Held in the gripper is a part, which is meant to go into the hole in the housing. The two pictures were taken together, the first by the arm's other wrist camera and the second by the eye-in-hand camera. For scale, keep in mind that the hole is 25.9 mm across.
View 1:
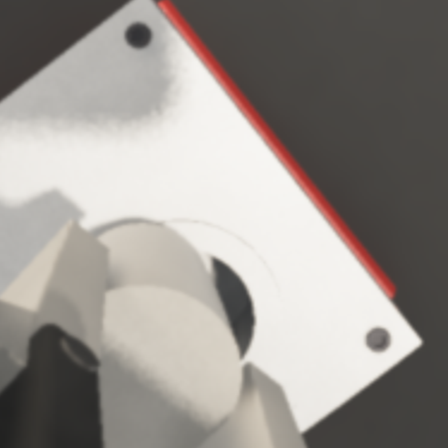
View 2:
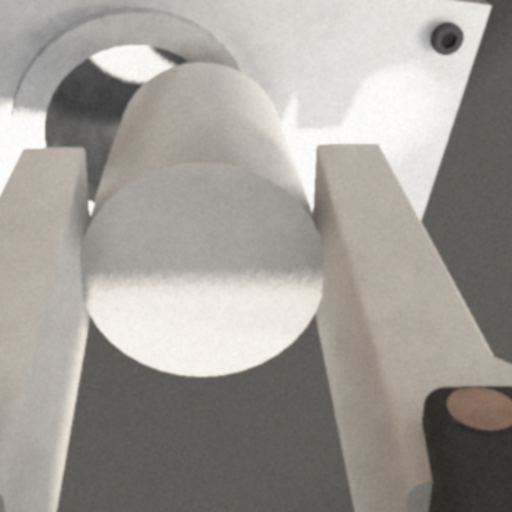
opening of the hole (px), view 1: [180, 320]
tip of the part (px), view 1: [141, 287]
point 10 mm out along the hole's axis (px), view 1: [177, 333]
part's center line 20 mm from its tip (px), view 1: [141, 329]
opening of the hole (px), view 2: [134, 131]
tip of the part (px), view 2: [200, 139]
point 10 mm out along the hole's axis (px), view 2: [141, 161]
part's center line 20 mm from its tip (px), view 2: [201, 201]
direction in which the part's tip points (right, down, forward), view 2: [0.01, -0.47, 0.88]
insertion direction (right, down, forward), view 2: [-0.14, -0.51, 0.85]
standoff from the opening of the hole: 3.4 mm
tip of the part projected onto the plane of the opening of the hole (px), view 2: [196, 130]
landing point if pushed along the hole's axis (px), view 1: [143, 284]
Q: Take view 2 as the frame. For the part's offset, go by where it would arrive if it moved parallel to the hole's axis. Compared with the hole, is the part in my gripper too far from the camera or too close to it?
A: It's too far from the camera.
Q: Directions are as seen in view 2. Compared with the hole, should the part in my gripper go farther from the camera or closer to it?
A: It should go closer to the camera.
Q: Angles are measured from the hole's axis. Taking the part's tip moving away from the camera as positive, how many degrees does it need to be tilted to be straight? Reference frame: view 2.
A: -5°
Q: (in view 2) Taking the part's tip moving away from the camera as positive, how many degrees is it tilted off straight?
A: 5°
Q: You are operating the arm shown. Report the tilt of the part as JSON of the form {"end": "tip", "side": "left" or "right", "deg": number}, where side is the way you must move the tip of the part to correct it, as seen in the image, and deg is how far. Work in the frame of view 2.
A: {"end": "tip", "side": "left", "deg": 8}
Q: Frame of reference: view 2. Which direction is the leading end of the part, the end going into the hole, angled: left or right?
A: right
